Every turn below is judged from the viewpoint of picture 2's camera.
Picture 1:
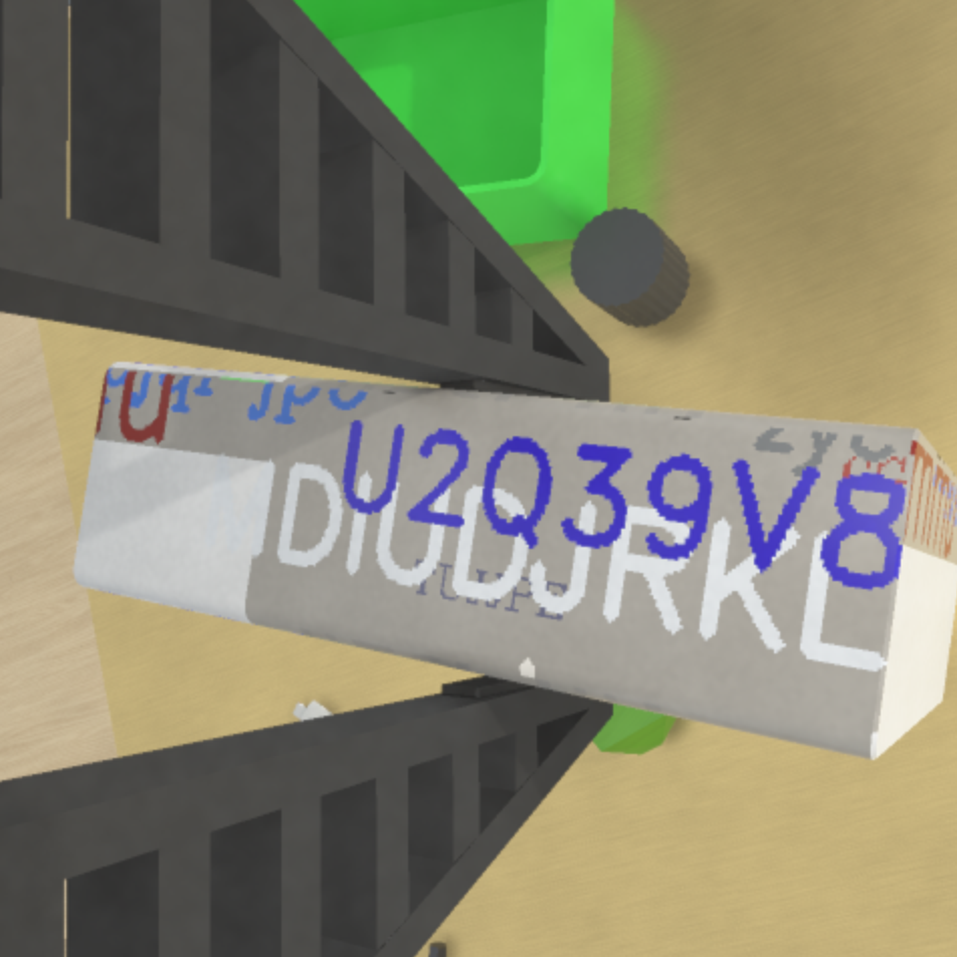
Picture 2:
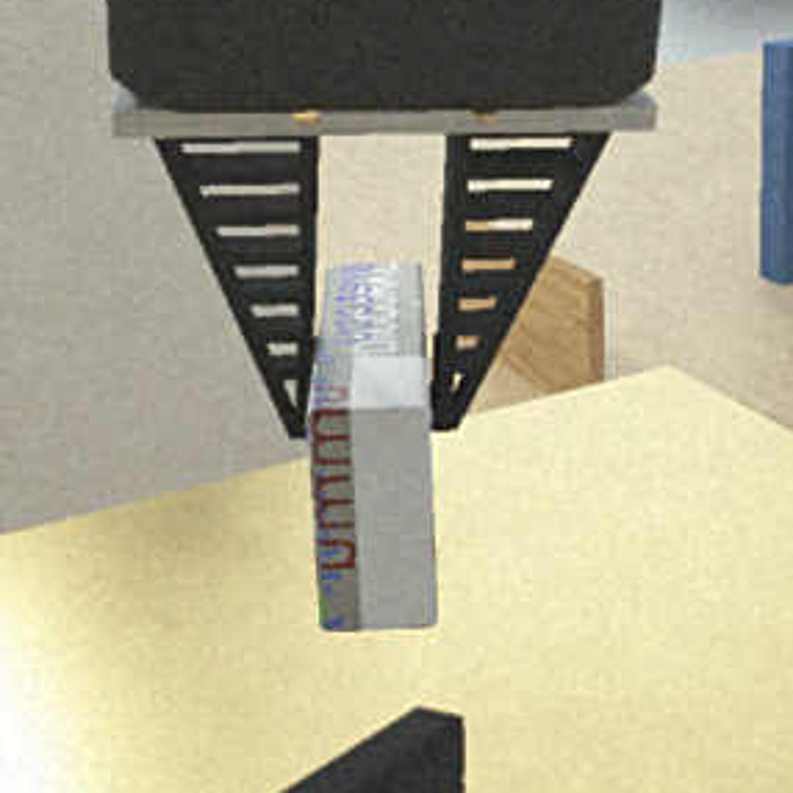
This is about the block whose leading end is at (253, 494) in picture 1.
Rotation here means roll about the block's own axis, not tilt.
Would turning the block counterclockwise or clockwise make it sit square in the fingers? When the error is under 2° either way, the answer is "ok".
Clockwise
